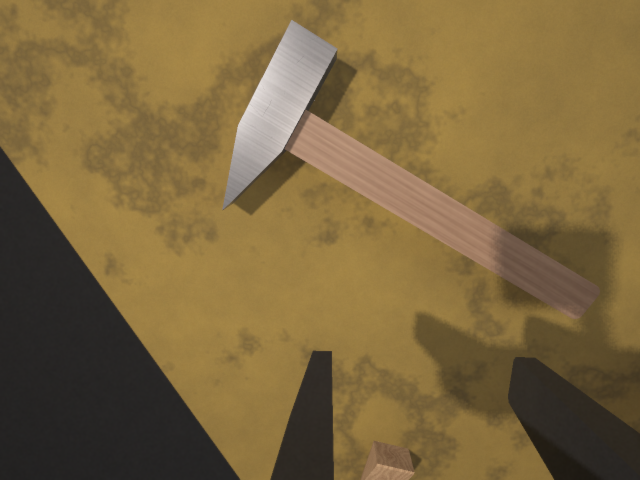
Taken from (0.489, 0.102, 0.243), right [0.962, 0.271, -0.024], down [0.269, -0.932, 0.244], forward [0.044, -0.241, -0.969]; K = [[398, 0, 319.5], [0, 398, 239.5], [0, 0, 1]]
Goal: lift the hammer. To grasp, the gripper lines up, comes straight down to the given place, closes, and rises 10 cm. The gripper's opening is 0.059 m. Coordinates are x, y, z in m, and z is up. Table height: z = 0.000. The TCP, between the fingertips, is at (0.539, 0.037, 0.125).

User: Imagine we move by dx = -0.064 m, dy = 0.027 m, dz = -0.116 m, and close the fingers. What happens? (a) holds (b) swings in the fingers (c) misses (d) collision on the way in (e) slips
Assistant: d

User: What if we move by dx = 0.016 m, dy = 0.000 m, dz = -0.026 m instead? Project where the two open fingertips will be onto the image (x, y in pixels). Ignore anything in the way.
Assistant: (368, 345) and (519, 350)

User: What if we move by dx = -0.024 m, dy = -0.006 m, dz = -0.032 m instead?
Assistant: (271, 325) and (416, 329)

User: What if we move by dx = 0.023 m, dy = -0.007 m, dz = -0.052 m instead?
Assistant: (374, 335) and (502, 339)

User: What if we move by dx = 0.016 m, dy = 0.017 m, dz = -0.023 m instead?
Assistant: (384, 311) and (541, 315)
